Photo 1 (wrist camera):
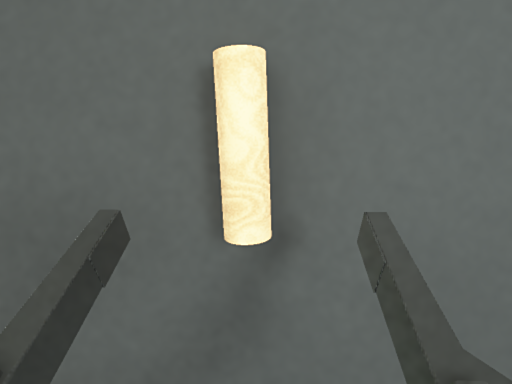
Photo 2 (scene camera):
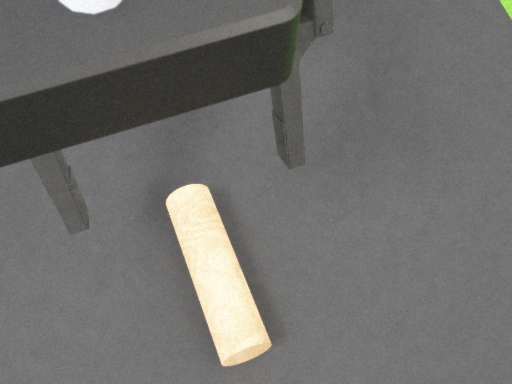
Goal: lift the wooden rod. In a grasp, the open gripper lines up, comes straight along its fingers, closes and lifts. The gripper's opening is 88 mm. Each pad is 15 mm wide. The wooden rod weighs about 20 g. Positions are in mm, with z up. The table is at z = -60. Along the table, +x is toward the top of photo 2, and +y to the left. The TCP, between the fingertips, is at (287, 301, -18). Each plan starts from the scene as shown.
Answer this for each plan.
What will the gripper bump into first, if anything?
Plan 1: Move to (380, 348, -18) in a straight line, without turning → Nothing
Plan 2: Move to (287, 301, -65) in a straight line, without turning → The table
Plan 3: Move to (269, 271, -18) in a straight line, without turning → Nothing
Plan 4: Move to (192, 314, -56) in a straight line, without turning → The wooden rod
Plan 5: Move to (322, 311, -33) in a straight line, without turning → Nothing
